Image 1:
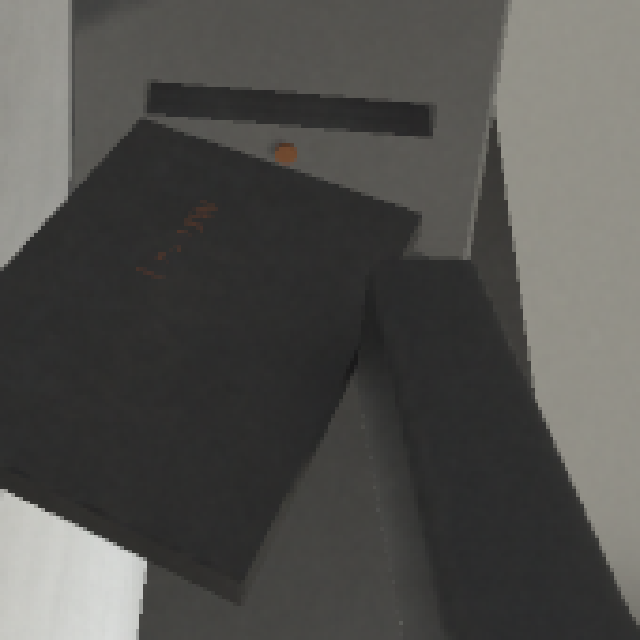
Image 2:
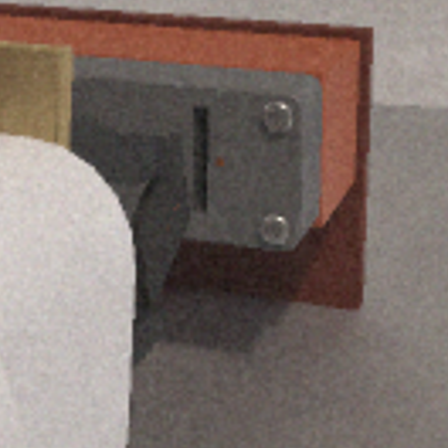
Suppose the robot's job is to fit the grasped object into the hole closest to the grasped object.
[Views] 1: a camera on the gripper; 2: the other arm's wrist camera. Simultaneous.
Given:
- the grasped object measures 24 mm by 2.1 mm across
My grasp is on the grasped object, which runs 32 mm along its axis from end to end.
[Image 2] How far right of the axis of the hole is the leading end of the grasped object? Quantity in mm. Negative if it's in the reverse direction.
-1.4

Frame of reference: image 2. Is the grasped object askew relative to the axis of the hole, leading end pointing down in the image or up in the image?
Up

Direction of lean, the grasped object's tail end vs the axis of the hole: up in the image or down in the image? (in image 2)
Down

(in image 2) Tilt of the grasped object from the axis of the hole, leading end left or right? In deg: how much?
Left, 0.8°
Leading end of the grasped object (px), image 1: (275, 173)
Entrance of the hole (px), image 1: (289, 109)
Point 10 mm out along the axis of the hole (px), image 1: (287, 183)
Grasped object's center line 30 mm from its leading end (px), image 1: (67, 473)
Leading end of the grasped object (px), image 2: (181, 175)
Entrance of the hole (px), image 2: (200, 160)
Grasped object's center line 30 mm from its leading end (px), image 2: (143, 261)
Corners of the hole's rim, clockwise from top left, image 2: (194, 106), (208, 107), (206, 214), (192, 212)
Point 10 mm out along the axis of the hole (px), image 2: (188, 171)
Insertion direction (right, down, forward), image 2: [0.44, -0.15, 0.88]
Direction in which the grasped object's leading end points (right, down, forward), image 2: [0.40, -0.51, 0.77]
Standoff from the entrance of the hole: 10.5 mm
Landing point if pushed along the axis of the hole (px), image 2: (194, 163)
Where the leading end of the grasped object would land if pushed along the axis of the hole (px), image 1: (279, 95)

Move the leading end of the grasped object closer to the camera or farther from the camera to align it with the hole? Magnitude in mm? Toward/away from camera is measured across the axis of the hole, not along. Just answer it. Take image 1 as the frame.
Farther, 1.4 mm
